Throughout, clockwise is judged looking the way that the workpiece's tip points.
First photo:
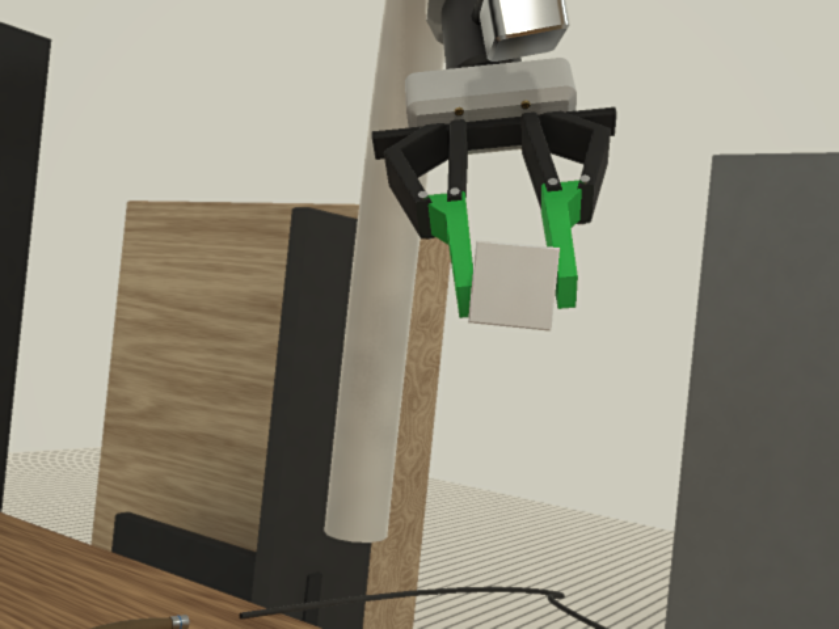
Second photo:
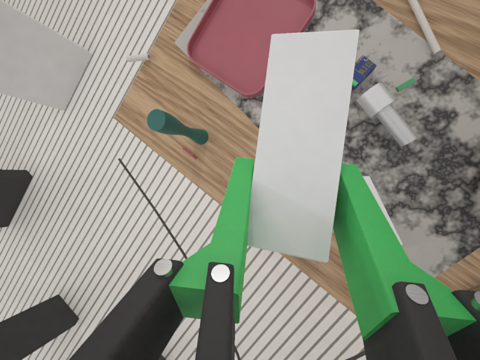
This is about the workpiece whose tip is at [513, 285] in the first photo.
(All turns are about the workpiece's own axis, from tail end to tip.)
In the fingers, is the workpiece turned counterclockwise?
yes
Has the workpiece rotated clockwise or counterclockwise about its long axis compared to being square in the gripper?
counterclockwise
